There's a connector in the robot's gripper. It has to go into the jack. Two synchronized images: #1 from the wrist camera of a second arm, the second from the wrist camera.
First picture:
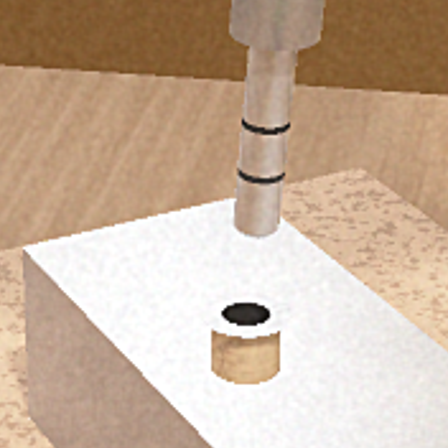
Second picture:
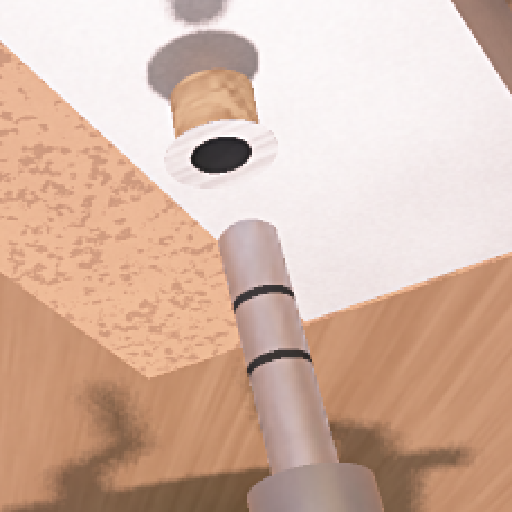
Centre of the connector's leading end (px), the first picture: [255, 231]
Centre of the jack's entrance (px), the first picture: [246, 314]
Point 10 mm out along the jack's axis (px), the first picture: [247, 252]
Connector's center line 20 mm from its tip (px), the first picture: [268, 101]
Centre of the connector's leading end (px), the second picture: [245, 230]
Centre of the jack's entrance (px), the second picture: [220, 155]
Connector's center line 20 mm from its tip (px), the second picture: [286, 395]
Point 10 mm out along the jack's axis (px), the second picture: [232, 226]
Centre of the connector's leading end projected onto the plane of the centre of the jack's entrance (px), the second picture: [230, 141]
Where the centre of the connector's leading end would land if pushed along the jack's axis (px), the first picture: [253, 306]
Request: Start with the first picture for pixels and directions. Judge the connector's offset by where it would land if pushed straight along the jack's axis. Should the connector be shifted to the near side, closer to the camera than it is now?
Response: Yes
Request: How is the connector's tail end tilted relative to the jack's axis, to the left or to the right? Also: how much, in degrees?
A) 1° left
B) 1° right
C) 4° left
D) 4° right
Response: D
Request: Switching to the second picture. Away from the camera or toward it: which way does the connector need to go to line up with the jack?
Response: away
